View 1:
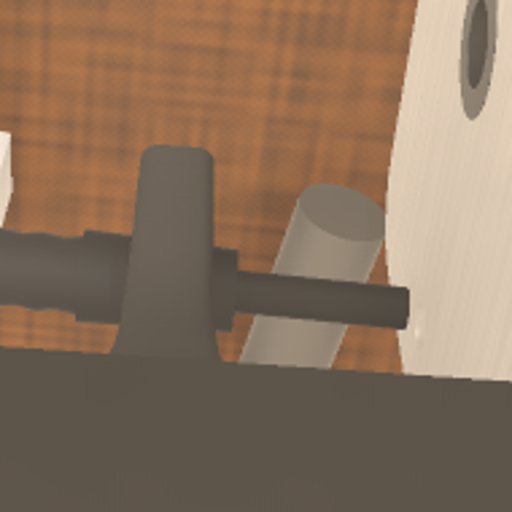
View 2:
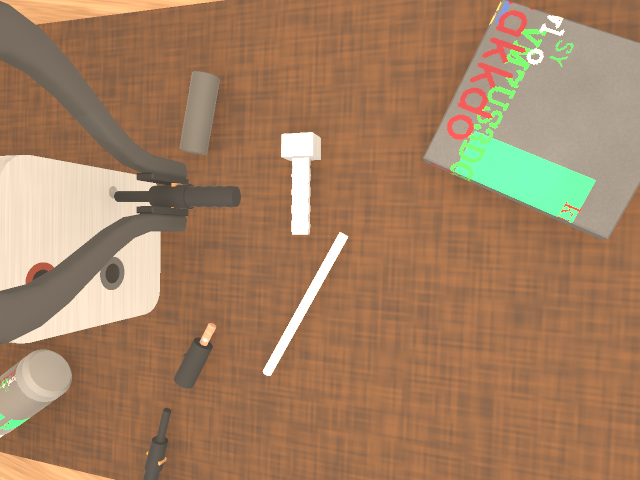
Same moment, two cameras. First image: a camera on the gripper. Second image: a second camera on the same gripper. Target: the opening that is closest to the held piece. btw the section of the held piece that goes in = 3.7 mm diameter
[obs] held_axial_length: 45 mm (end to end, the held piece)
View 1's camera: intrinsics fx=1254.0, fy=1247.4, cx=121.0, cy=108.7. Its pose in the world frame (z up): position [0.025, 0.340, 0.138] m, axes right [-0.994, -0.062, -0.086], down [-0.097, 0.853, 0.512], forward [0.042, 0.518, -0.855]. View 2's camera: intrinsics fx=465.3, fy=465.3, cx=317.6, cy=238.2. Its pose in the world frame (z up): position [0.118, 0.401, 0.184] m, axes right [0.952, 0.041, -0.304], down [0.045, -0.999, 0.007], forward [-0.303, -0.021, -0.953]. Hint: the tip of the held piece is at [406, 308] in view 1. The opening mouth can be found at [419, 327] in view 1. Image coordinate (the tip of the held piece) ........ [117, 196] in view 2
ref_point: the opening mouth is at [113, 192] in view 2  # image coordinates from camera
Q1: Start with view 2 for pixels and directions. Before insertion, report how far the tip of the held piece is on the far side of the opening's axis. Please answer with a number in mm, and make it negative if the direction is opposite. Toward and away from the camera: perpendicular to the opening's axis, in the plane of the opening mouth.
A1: 0.5
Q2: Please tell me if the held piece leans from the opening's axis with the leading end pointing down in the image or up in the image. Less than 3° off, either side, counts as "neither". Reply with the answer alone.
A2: neither
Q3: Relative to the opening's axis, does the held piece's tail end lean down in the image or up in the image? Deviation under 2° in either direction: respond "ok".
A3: ok
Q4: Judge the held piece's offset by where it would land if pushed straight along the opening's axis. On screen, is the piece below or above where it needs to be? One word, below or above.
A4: below
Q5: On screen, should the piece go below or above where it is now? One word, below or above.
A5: above
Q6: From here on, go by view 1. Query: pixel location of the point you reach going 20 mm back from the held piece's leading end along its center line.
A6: [174, 284]
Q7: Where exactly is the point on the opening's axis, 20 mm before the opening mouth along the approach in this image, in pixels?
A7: [187, 308]
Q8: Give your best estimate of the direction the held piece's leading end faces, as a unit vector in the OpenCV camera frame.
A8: [0.99, 0.09, -0.07]
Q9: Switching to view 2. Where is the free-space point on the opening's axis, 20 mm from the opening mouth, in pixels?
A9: [163, 191]
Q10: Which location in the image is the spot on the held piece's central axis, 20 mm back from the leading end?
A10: [168, 196]
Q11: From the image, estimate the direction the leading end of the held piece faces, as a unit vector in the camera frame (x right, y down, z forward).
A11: [-0.96, -0.03, 0.28]
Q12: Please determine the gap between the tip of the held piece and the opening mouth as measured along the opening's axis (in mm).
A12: 1.3
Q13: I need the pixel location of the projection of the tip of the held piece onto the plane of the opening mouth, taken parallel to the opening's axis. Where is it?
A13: [114, 196]
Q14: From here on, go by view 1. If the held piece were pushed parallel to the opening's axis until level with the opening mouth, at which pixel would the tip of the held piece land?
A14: [421, 309]
